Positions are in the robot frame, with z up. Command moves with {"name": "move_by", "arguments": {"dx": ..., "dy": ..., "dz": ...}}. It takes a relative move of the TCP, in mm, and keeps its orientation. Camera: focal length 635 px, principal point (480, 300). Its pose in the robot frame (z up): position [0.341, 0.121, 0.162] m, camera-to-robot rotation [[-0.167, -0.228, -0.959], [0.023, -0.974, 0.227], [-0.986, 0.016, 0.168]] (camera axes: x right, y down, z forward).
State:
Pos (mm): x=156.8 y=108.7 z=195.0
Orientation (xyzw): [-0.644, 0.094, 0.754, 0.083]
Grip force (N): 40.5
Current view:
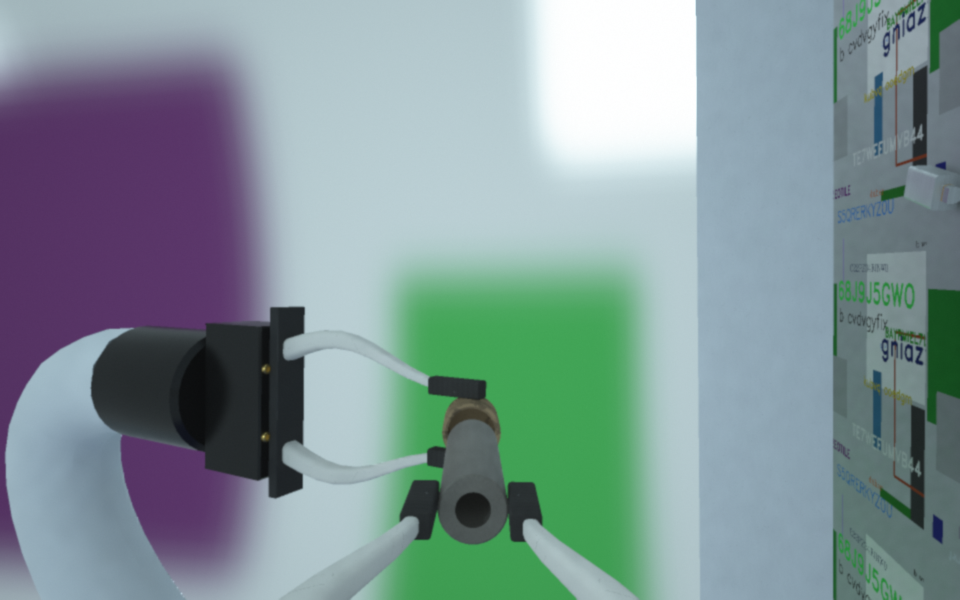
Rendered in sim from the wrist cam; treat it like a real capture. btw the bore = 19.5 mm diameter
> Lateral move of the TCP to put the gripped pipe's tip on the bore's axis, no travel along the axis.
{"name": "move_by", "arguments": {"dx": 0.0, "dy": -0.1, "dz": 0.2}}

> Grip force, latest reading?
40.5 N
